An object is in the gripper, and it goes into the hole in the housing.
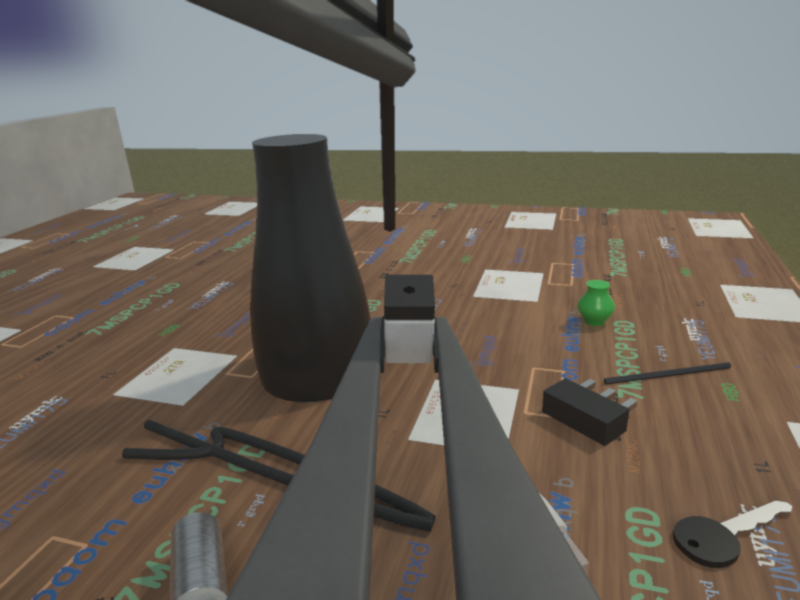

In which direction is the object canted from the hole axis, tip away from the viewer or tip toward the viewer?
Away

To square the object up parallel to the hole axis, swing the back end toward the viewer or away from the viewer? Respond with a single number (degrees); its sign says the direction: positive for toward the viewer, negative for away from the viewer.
-17

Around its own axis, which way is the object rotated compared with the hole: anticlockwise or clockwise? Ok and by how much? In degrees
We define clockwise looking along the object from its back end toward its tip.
Can't tell exactly from this view: probably between 8° clockwise and 24° anticlockwise. A closer look or another angle would help.
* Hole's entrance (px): (409, 289)
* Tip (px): (389, 227)
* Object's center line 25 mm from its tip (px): (388, 157)
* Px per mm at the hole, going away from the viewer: 2.1
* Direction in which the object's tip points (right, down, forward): [0.00, 0.55, 0.83]
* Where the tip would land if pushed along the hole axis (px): (390, 289)
